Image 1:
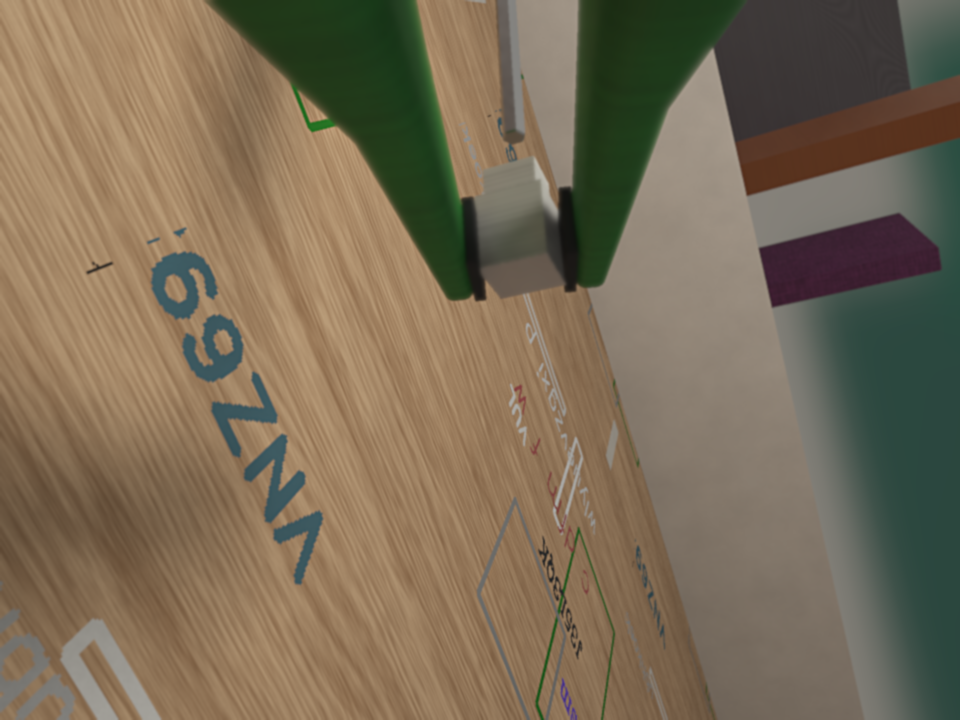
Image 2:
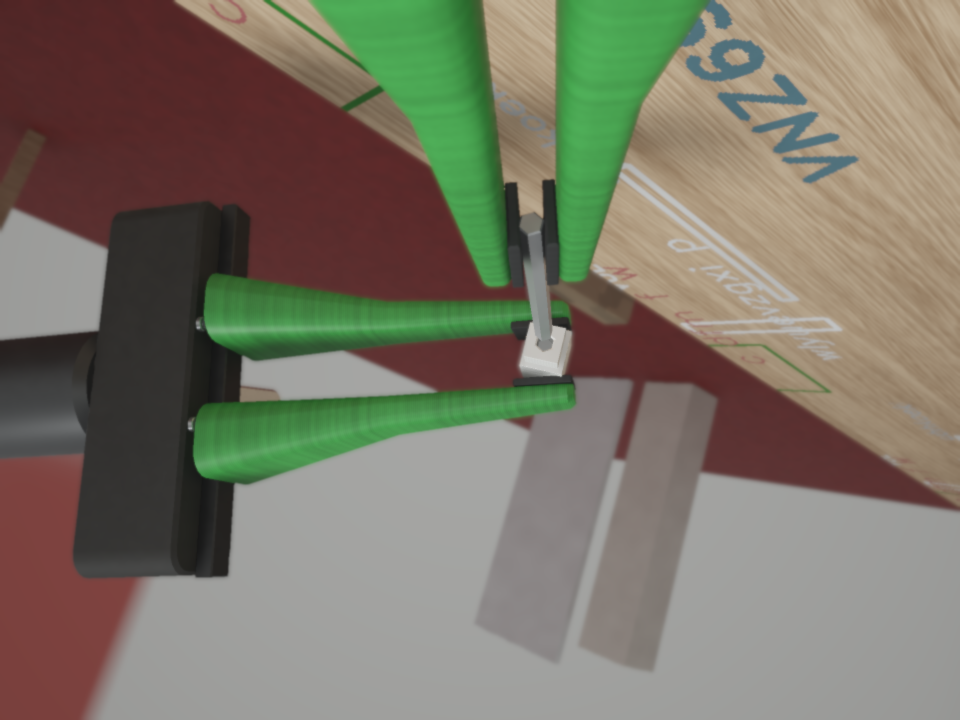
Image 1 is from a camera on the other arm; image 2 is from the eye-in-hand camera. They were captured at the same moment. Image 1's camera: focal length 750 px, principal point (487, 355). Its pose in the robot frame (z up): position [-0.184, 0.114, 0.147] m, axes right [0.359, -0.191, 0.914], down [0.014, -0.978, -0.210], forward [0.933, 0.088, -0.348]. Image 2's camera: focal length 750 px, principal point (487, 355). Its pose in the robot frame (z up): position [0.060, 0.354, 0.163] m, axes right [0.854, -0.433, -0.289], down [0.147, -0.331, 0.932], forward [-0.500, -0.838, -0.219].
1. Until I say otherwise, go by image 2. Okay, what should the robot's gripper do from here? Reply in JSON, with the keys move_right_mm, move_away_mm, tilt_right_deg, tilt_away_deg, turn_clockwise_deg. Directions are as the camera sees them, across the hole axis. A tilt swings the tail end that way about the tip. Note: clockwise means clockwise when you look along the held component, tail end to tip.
{"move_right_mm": 0.0, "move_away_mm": 0.0, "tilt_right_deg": 0, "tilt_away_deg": 0, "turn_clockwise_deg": 0}
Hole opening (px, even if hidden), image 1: (516, 177)
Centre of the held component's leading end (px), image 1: (514, 137)
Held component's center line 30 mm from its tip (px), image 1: (507, 34)
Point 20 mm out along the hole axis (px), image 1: (511, 102)
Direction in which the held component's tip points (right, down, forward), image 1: [0.03, 0.91, -0.41]
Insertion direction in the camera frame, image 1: [0.03, 0.91, -0.41]
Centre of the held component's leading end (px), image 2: (543, 333)
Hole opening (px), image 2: (545, 342)
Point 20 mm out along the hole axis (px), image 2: (542, 323)
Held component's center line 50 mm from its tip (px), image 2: (536, 271)
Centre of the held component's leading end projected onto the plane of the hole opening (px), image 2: (544, 342)
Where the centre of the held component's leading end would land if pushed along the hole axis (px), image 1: (516, 177)
